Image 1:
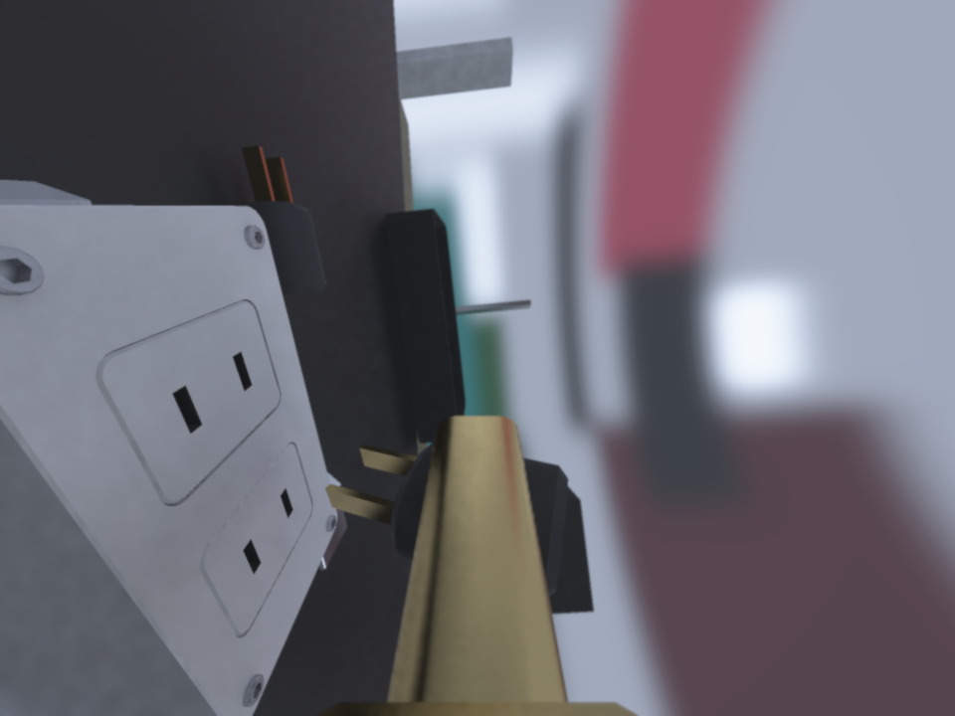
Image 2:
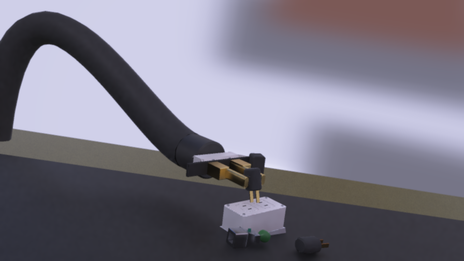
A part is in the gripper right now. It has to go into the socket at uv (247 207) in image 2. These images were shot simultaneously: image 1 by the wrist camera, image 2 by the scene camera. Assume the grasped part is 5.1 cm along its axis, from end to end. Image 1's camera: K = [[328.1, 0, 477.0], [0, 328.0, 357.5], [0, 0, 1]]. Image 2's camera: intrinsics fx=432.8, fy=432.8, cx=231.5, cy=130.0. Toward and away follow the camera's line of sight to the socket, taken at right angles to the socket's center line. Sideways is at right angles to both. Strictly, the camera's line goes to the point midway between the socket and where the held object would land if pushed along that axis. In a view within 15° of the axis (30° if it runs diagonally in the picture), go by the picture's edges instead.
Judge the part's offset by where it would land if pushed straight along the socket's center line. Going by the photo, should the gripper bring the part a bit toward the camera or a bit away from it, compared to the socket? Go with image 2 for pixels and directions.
A bit away from the camera, 7.1 mm.
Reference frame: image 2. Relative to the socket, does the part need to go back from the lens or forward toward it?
Back from the lens, 7.1 mm.
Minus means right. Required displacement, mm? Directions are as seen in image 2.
10.8 mm
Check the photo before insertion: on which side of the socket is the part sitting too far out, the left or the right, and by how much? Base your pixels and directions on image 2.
The right, 10.8 mm
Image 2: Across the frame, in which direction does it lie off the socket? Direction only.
right
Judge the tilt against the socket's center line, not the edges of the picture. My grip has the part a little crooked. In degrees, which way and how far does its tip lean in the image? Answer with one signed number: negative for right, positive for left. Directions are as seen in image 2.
-12.2°
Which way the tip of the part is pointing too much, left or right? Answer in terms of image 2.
It points too much to the right.
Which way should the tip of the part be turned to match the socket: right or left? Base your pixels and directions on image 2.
Left
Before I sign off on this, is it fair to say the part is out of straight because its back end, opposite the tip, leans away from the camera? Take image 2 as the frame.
Yes
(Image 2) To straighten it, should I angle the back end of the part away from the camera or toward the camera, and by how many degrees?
Toward the camera, 12.4 degrees
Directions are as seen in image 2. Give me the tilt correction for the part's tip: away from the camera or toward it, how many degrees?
Away from the camera, 12.4°
